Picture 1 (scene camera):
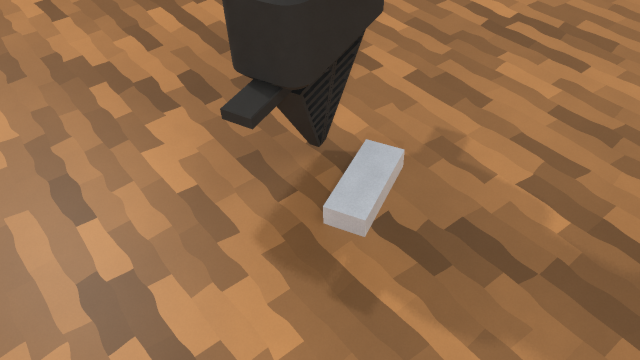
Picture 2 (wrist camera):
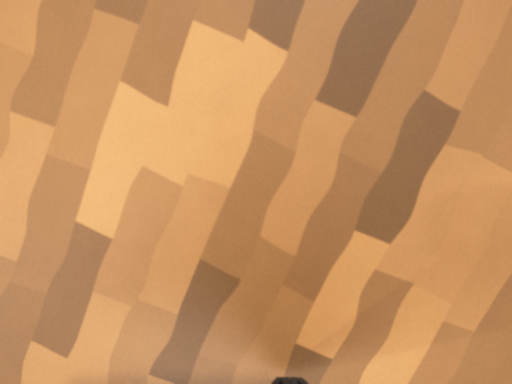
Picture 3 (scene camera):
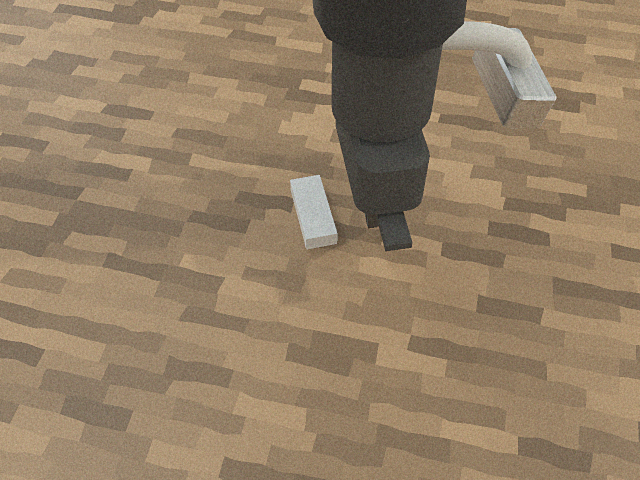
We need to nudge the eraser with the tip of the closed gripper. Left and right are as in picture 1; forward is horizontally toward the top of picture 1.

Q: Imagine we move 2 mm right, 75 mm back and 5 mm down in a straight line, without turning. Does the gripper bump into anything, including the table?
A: Yes.
